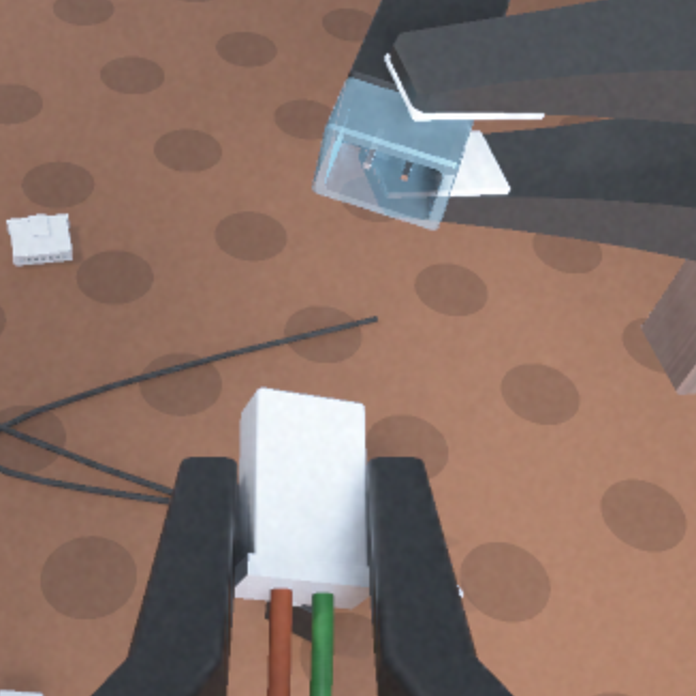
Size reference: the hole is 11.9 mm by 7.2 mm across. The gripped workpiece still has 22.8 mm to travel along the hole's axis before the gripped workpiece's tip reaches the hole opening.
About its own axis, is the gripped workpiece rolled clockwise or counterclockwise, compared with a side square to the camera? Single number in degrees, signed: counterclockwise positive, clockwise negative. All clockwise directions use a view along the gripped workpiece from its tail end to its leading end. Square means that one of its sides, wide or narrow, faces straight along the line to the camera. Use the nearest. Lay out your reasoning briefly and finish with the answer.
Across its leading end, its midline runs from [248, 399] to [354, 415]
Square to the camera, that would run from [246, 407] to [358, 407]
So it's rolled about 19° clockwise
Answer: -19
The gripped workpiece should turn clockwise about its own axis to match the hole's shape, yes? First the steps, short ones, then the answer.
Across its leading end, its midline runs from [248, 399] to [354, 415]
Matched to the hole, that would run from [246, 404] to [357, 411]
So it's rolled about 12° clockwise
Answer: No
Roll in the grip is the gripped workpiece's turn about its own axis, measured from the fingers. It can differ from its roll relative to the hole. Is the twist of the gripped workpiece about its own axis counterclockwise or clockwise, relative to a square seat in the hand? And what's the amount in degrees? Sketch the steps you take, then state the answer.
Across its leading end, its midline runs from [248, 399] to [354, 415]
Square in the fingers, that would run from [246, 407] to [358, 407]
So it's rolled about 19° clockwise
Answer: Clockwise, 19 degrees
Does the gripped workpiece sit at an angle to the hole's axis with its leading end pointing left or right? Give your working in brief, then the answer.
Leading end at [302, 407]
10 mm back along its center line: [302, 499]
If it were straight, that would be at [273, 485]
The difference has a component of 31.7 px right
At about 10.27 px/mm, that's 31.7 / 10.27 = 3.1 mm
Its tail end leans asin(3.1 / 10) = 18° that way, so its leading end points left
Answer: Left
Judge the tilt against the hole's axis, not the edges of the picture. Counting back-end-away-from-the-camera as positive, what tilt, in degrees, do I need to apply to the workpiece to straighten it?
-10 degrees
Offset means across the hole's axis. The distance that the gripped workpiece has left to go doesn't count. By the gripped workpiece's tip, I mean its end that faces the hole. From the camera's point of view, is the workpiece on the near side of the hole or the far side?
The far side.
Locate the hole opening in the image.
[382, 180]
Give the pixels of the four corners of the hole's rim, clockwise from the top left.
[335, 137], [444, 172], [427, 222], [323, 188]
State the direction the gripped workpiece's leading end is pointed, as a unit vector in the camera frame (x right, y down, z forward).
[0.00, -0.88, 0.47]
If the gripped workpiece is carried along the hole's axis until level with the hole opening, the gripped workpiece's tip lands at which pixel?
[356, 258]
